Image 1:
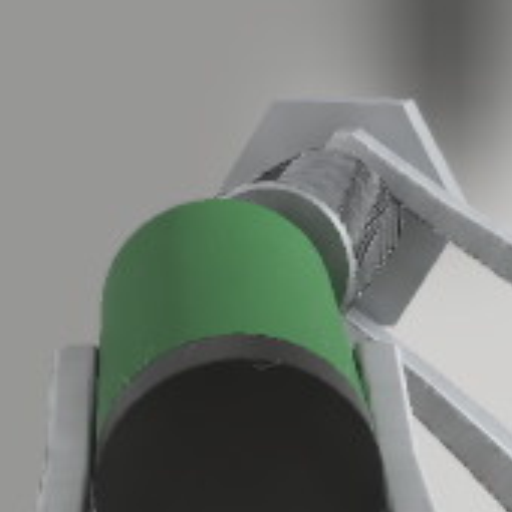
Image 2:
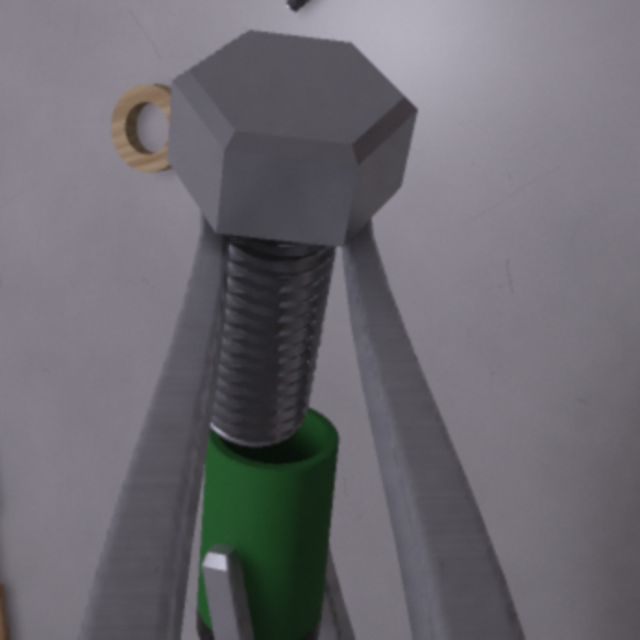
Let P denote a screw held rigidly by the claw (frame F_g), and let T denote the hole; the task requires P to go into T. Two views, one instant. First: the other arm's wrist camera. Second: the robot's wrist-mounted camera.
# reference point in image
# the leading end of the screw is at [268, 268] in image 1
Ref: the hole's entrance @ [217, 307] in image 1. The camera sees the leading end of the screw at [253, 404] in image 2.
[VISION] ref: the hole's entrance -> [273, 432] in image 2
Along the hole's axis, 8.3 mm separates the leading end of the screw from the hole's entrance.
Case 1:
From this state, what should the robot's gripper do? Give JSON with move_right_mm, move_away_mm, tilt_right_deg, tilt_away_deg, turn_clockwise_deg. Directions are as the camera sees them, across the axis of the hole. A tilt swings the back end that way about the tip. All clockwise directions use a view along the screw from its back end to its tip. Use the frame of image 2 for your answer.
{"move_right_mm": 4.1, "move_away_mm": 4.7, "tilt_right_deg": -3, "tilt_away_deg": 18, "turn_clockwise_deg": 0}
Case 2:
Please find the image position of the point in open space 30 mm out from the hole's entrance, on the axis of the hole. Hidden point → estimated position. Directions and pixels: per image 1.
[205, 217]
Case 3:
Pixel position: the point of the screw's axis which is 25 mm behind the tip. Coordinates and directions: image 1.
[303, 239]
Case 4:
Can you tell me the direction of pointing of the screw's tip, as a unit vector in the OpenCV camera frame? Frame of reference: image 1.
[-0.16, 0.15, -0.98]
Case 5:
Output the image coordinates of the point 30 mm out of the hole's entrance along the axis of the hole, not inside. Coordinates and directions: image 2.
[285, 284]
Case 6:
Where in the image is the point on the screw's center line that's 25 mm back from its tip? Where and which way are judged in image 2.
[267, 303]
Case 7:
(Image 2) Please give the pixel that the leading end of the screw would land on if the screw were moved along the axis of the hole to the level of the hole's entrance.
[250, 445]
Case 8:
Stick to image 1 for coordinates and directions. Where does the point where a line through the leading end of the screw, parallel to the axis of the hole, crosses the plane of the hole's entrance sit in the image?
[274, 295]
